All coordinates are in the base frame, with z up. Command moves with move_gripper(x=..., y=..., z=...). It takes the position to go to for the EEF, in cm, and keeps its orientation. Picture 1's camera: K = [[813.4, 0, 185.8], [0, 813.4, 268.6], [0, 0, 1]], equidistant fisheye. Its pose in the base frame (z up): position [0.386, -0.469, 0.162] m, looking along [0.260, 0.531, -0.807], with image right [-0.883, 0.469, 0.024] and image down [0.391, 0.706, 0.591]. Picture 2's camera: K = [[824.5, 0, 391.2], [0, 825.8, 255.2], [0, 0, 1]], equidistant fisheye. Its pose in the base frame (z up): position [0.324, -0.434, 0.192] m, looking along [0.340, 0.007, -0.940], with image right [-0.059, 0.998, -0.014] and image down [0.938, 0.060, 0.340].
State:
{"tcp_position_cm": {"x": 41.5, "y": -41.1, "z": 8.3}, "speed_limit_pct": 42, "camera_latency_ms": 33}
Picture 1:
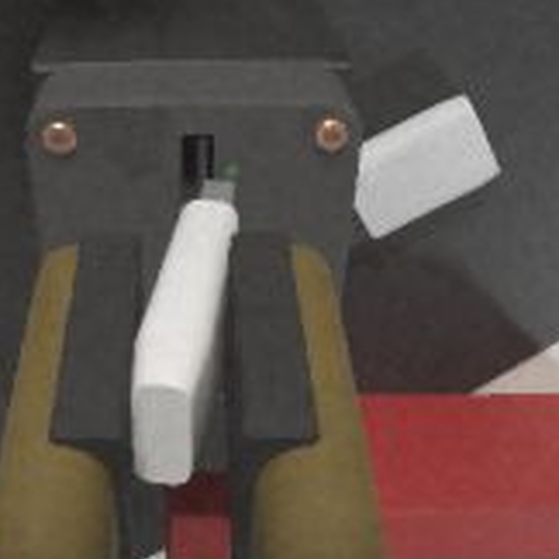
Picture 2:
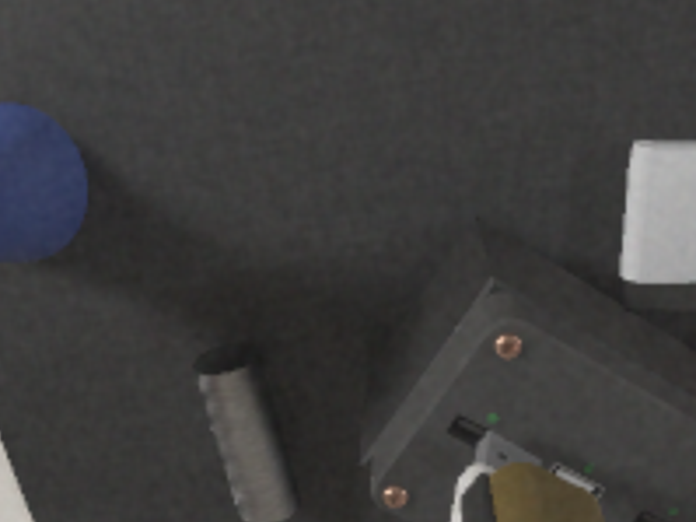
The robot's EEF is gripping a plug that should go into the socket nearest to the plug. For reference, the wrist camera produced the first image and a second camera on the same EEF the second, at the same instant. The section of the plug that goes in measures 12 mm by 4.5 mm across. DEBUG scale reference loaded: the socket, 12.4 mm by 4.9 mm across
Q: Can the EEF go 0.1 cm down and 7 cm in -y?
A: move_gripper(x=41.5, y=-48.1, z=8.2)
